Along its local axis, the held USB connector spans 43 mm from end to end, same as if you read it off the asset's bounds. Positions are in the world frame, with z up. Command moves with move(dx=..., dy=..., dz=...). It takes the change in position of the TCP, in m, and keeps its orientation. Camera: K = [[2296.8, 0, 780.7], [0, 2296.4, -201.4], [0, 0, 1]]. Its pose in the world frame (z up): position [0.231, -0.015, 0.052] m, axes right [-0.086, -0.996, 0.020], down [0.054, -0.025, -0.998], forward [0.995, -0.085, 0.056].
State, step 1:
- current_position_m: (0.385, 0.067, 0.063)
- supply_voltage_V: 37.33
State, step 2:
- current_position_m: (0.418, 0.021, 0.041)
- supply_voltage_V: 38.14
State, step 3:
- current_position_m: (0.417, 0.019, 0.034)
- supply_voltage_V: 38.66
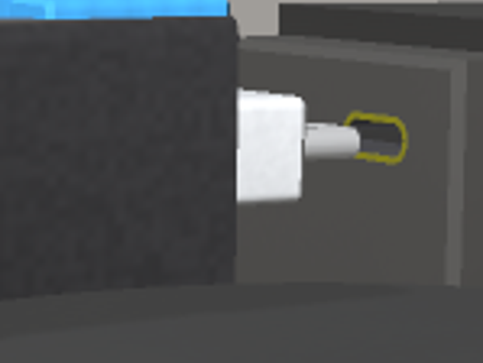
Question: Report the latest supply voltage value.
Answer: 38.66 V
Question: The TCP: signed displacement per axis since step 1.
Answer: (0.032, -0.048, -0.029)
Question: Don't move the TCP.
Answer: move(dx=0.000, dy=0.000, dz=0.000)
